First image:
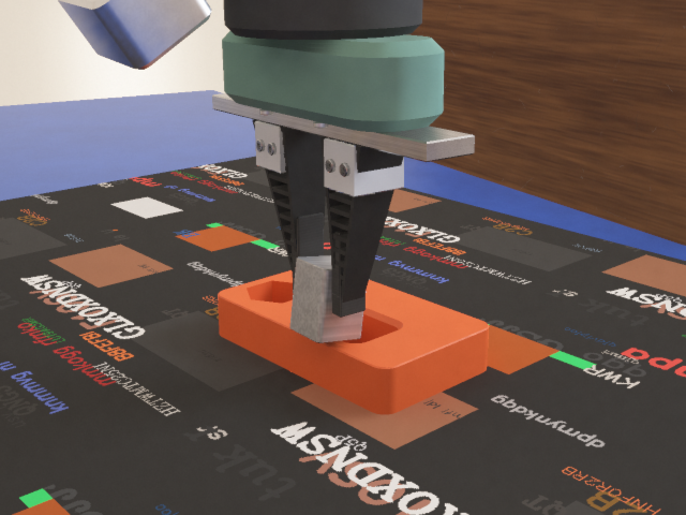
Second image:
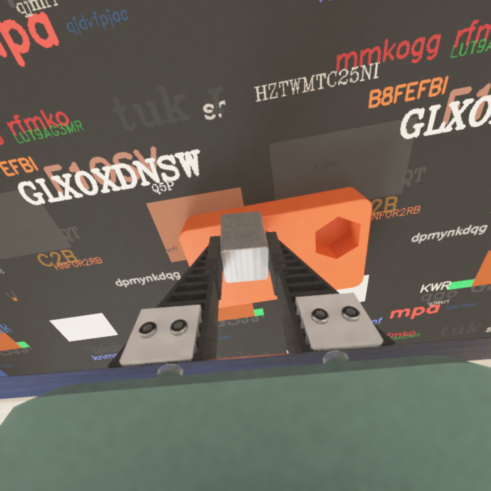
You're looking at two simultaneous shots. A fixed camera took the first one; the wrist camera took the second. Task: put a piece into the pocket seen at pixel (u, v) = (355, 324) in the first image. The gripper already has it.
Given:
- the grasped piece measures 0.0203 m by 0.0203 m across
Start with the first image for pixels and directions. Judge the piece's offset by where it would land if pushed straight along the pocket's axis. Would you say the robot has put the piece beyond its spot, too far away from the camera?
No
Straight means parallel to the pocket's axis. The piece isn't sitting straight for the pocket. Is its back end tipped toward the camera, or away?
Away
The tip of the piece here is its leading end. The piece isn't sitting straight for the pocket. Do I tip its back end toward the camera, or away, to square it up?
Toward
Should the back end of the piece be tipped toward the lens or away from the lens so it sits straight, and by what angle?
Toward the lens, 7°
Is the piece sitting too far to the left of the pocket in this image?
Yes
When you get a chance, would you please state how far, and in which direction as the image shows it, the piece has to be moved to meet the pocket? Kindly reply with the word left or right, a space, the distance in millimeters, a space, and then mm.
right 11.8 mm
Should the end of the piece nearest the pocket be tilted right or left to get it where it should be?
right
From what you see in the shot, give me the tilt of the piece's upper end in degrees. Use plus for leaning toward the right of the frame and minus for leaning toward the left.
6°
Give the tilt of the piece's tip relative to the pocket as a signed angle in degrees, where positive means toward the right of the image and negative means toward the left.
-6°
